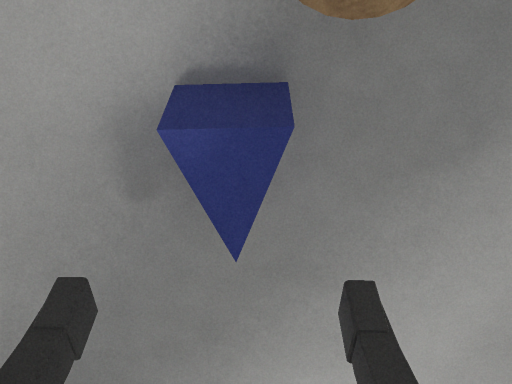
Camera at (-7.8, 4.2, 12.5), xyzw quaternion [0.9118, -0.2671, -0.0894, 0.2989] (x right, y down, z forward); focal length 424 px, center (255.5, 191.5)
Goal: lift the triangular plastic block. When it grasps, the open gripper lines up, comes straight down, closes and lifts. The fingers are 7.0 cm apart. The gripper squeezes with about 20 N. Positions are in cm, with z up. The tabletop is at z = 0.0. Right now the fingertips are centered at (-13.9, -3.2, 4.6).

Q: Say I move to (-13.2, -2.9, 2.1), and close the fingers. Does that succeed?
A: Yes

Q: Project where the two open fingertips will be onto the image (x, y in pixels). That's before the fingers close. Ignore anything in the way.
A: (127, 222) and (343, 224)

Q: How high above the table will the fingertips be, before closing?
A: 2.1 cm

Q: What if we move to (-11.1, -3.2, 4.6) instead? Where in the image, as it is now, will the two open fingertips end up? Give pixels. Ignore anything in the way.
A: (168, 257) and (434, 260)

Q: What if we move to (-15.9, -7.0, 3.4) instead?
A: (141, 346) and (332, 348)

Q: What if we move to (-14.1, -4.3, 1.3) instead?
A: (139, 240) and (333, 243)

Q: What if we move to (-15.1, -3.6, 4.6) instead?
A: (75, 318) and (310, 320)

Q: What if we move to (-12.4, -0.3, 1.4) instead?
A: (92, 139) and (326, 142)

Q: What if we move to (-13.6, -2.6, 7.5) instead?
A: (44, 378) and (362, 382)
